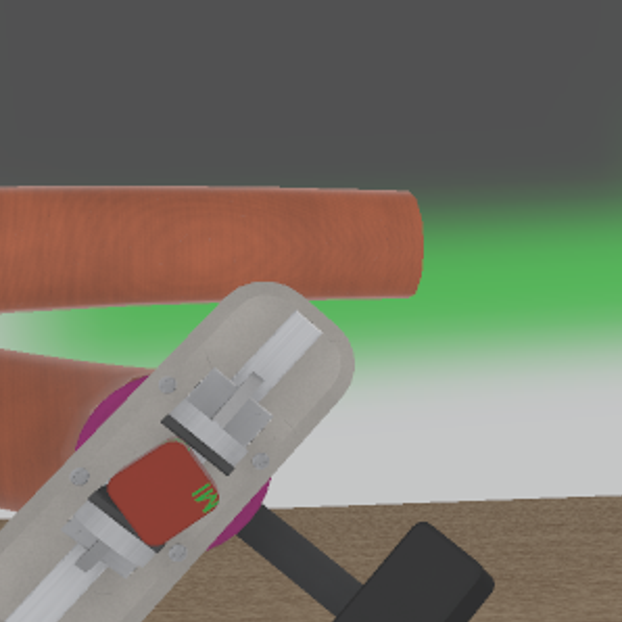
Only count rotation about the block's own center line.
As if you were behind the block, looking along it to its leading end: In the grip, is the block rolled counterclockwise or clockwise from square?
counterclockwise

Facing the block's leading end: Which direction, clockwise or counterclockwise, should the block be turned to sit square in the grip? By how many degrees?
counterclockwise, 15°

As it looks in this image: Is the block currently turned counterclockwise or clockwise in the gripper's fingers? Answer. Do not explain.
clockwise
